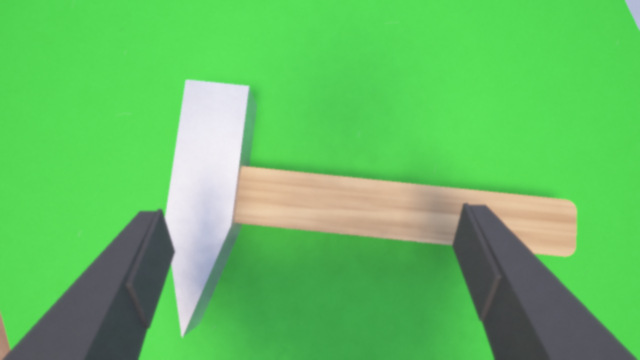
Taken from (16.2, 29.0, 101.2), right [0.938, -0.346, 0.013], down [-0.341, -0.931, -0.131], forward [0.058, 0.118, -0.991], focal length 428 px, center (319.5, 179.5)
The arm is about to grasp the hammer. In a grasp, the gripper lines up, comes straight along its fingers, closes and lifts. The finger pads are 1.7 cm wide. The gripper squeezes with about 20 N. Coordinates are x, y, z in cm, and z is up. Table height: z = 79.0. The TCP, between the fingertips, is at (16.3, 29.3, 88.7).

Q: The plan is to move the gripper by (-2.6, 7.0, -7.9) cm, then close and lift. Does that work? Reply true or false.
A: true

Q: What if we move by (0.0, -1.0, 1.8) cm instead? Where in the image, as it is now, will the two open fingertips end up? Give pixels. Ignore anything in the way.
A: (157, 269) and (497, 262)

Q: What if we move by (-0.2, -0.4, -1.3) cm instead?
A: (183, 246) and (444, 240)

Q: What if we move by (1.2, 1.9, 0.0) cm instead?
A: (190, 156) and (471, 151)

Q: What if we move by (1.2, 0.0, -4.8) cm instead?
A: (238, 221) and (445, 217)

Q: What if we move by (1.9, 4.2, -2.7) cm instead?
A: (210, 103) and (436, 100)

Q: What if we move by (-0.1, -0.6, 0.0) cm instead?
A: (172, 250) and (462, 244)

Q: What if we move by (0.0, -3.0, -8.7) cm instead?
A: (249, 291) and (421, 288)
